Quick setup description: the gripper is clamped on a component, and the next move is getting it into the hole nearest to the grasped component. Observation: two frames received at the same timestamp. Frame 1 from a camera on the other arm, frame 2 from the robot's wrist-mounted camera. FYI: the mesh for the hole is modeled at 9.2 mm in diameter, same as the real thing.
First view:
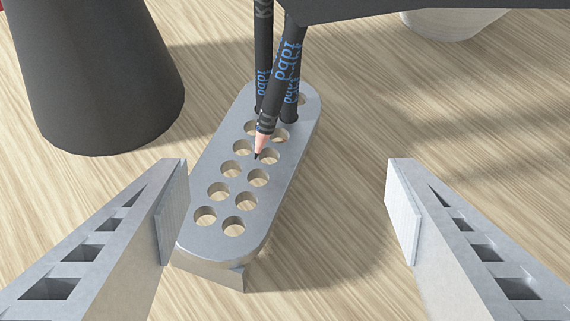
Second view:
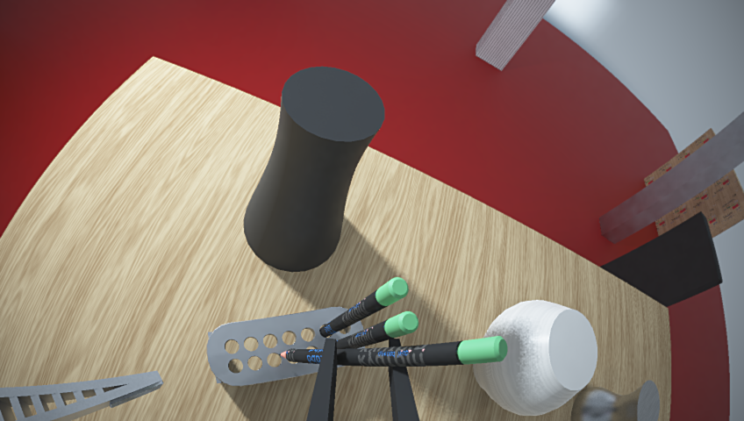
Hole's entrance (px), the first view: [258, 177]
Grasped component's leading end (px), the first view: [255, 159]
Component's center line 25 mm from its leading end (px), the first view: [270, 108]
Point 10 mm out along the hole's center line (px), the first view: [257, 163]
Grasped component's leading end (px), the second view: [279, 354]
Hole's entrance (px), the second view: [274, 360]
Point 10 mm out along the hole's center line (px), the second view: [275, 359]
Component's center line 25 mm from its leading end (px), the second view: [299, 355]
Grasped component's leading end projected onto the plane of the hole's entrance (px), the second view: [278, 355]
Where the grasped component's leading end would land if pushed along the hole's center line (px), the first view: [255, 169]

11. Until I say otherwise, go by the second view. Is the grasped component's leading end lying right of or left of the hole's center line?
Right

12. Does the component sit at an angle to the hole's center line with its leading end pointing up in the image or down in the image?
Up

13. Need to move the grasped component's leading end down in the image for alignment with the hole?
Yes

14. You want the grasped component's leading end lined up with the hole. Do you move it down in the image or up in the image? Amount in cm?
0.3 cm down

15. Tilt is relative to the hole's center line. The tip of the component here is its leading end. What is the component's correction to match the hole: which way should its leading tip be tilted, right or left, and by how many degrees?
Right, 20.7 degrees

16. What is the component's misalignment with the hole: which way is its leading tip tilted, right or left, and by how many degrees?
Left, 20.7 degrees

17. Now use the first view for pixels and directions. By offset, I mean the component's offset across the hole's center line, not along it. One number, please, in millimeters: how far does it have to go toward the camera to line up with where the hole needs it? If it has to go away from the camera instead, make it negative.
+4 mm

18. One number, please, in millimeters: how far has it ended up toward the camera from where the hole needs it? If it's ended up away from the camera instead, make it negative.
-4 mm

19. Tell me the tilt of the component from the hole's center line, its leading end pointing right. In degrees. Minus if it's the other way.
-14.9

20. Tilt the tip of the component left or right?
Right
